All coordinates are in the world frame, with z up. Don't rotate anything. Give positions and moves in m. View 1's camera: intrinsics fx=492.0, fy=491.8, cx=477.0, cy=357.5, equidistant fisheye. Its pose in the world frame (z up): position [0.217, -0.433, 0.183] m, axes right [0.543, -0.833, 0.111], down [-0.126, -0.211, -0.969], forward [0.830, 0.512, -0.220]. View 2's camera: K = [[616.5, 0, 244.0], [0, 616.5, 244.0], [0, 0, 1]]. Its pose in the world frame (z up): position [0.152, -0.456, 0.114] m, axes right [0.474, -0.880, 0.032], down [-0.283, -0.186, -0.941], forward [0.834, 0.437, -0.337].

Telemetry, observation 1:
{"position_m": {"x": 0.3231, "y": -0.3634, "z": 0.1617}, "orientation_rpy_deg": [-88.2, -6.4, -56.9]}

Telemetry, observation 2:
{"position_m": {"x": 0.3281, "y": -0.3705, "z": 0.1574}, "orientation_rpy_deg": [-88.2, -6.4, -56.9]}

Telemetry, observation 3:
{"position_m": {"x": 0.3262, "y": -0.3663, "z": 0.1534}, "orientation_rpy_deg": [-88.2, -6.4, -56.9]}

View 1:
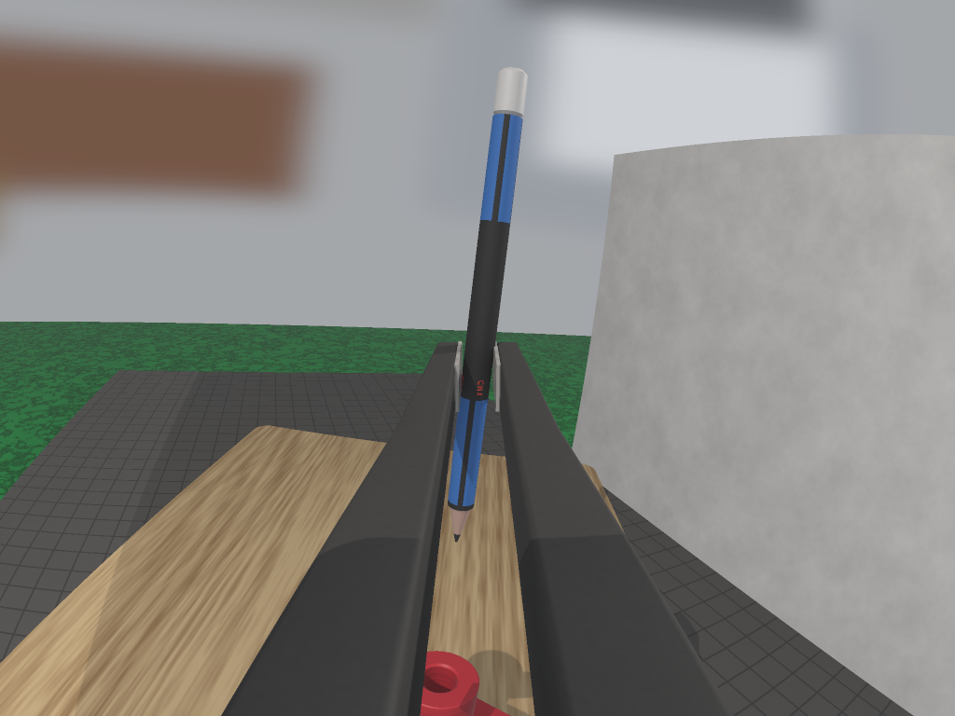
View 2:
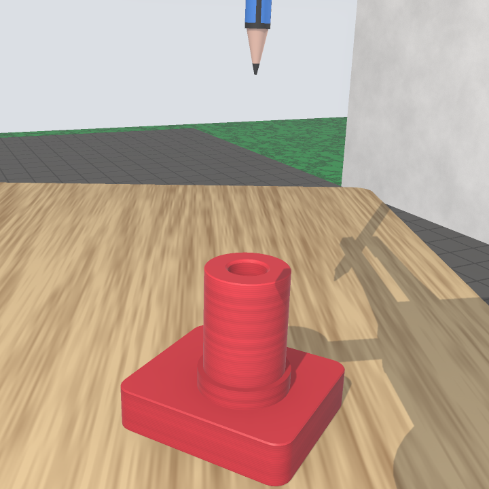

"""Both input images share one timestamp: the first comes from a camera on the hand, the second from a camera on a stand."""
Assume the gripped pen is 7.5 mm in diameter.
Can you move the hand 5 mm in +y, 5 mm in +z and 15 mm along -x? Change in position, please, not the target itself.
{"x": -0.0150, "y": 0.0050, "z": 0.0050}
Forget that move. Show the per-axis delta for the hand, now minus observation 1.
{"x": 0.0031, "y": -0.0029, "z": -0.0083}
